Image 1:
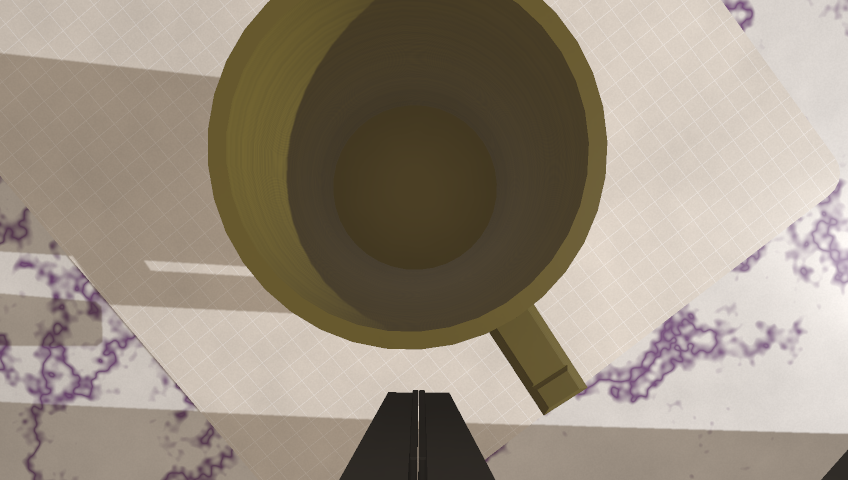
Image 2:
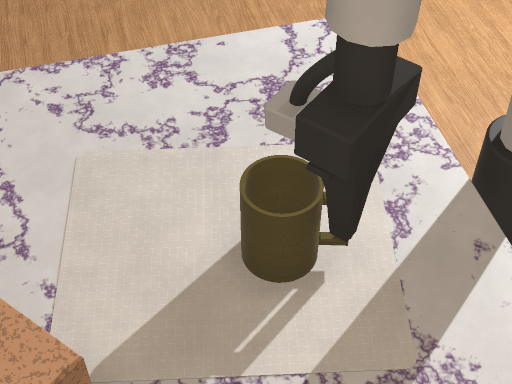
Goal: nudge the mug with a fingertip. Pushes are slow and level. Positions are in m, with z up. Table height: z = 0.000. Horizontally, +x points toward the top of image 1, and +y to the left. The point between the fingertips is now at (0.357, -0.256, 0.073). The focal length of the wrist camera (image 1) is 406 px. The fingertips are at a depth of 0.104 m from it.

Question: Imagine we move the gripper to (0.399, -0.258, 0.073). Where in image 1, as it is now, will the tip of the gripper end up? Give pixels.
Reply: (426, 259)

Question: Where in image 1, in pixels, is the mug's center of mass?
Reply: (424, 196)

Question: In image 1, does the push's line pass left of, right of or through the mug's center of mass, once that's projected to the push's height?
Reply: Through it

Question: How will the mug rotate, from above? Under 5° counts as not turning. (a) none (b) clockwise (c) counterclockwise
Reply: a

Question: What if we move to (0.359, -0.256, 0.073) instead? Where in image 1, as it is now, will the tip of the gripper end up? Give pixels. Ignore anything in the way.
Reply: (418, 416)

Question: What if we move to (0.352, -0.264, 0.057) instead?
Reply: (444, 411)
